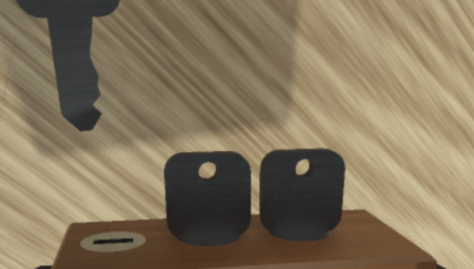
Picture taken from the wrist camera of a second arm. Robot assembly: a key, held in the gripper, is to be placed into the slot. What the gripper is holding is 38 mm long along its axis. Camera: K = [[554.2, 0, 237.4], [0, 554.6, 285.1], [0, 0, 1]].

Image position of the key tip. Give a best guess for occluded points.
(84, 129)

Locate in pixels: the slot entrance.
(113, 241)

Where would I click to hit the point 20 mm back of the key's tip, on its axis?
(70, 17)

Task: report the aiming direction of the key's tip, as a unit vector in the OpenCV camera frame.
[-0.02, 0.86, 0.52]

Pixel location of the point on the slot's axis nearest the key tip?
(102, 128)

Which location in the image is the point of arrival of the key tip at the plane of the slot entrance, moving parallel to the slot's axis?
(96, 242)

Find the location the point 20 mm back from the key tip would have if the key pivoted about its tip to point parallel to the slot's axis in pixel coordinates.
(73, 17)

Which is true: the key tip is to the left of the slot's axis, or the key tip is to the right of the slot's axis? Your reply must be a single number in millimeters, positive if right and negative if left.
-3.5

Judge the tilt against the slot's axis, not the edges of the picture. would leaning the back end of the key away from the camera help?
yes

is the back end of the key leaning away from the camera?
no

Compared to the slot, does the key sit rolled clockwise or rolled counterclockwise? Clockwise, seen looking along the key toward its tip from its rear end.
counterclockwise
